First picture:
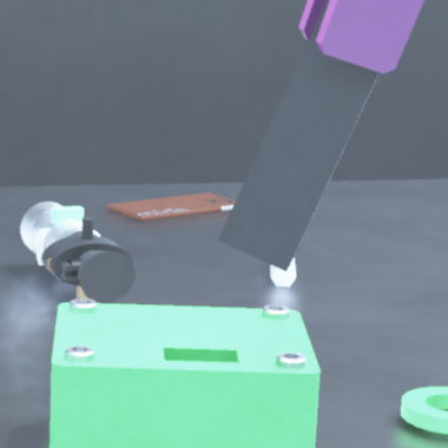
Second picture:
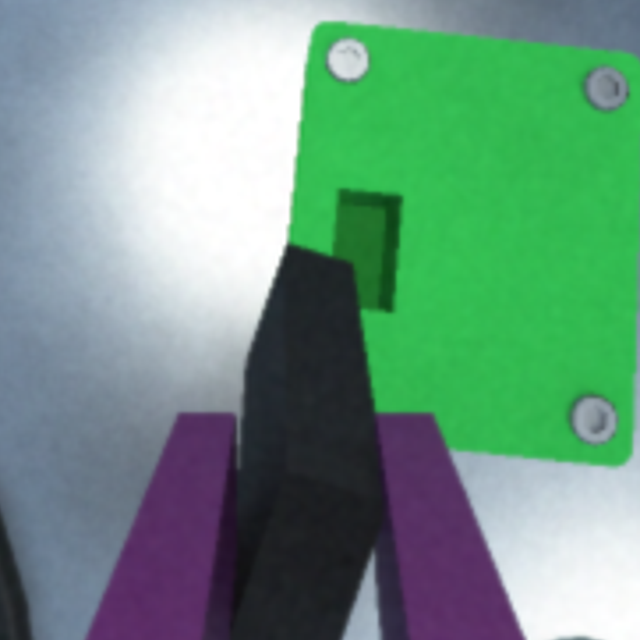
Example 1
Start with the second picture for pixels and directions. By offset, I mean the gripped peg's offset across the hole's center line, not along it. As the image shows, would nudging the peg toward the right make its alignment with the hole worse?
No
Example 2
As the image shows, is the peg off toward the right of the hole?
No
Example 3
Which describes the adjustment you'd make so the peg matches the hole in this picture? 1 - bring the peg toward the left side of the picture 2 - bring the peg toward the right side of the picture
2
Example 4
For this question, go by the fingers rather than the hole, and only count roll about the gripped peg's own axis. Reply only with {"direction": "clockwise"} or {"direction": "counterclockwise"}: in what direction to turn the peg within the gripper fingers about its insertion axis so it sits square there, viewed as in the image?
{"direction": "counterclockwise"}
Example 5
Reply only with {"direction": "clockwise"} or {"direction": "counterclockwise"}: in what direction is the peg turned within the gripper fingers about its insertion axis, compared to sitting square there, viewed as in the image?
{"direction": "clockwise"}
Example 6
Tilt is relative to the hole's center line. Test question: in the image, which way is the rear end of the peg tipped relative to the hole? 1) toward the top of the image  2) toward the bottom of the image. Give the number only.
2
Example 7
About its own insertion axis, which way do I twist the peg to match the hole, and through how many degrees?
Counterclockwise, through 12 degrees.
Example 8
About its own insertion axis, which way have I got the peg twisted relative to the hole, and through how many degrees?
Clockwise, through 12 degrees.
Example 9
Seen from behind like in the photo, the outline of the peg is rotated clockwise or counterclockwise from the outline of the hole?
clockwise
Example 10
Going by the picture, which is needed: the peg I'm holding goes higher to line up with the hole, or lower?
higher
